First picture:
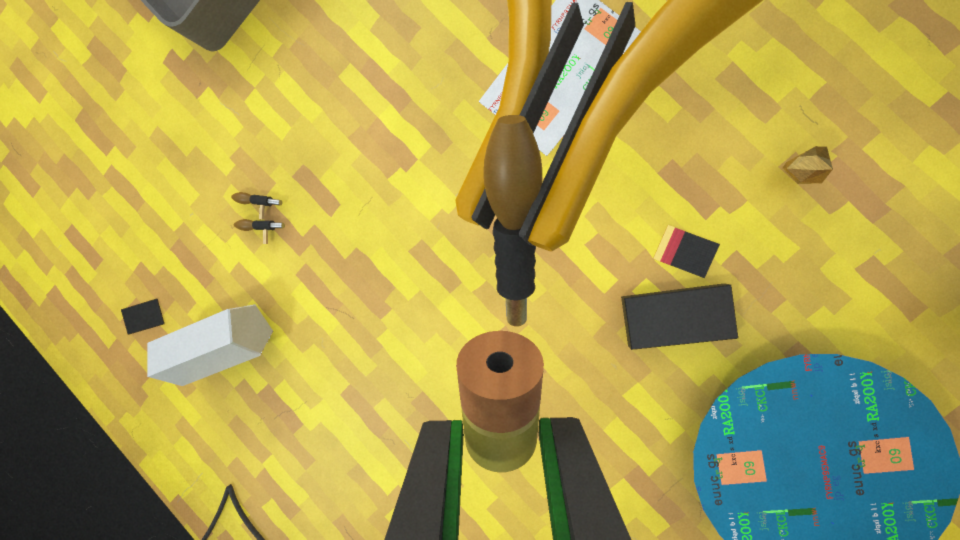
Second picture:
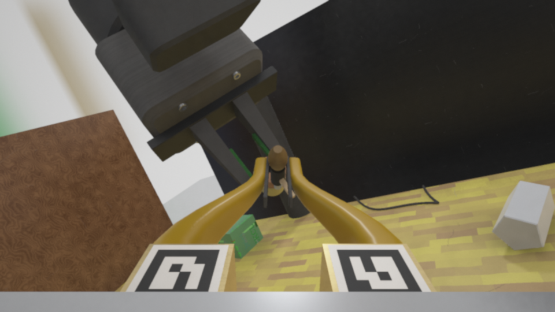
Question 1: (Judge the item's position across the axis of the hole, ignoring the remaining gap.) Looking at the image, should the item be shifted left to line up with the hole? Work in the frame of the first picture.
Yes

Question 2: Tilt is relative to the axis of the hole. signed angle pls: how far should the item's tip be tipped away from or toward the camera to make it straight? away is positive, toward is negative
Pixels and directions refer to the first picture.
-3°

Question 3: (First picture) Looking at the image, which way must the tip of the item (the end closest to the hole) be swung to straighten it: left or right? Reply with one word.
left

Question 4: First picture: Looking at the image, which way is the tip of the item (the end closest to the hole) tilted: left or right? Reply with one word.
right

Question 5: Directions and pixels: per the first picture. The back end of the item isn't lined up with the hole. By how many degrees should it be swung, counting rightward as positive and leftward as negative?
+2°

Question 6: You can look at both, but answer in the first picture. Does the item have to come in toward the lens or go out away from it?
in

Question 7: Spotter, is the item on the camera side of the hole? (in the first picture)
No

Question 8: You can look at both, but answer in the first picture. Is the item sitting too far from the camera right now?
Yes
